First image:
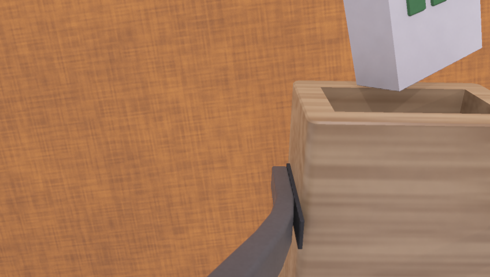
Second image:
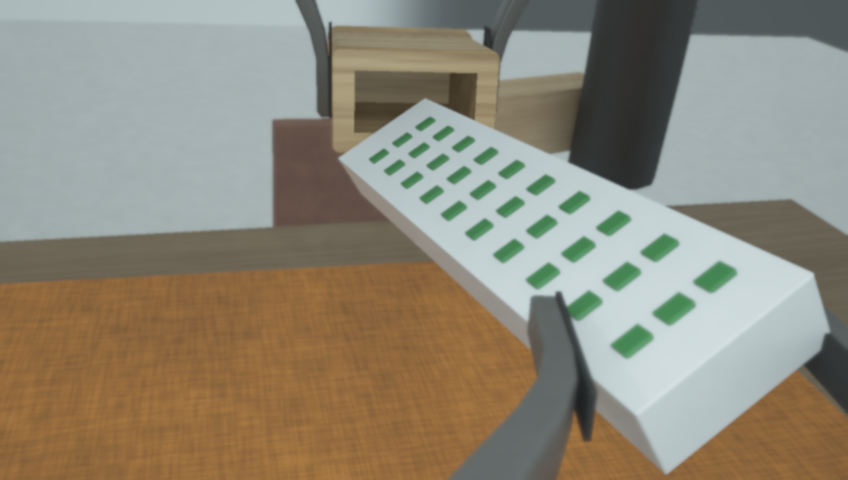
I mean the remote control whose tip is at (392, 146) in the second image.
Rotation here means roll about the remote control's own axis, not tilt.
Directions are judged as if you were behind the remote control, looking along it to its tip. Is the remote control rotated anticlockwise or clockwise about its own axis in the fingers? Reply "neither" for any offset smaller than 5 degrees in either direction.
anticlockwise

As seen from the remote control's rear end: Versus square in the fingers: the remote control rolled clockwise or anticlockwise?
anticlockwise

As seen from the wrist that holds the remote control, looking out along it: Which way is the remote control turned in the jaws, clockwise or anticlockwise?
anticlockwise

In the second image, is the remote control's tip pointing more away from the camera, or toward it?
away

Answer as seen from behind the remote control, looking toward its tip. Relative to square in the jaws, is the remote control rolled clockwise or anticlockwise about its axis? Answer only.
anticlockwise
